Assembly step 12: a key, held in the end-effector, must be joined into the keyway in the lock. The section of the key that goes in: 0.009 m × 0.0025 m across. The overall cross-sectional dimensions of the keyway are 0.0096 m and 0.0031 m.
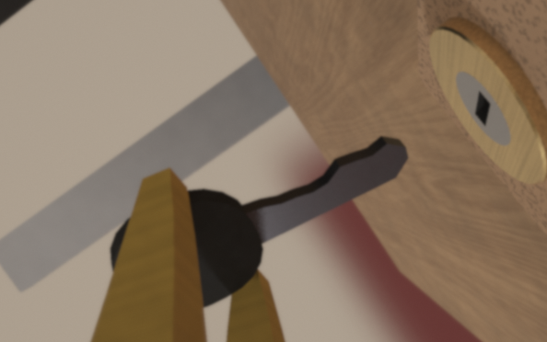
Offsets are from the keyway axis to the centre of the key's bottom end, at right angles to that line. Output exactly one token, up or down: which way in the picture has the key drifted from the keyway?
up
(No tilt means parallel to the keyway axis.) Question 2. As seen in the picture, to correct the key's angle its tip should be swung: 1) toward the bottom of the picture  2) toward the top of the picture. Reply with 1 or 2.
2
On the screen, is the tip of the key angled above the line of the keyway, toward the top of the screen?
No
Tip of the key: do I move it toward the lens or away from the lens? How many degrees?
Toward the lens, 3°
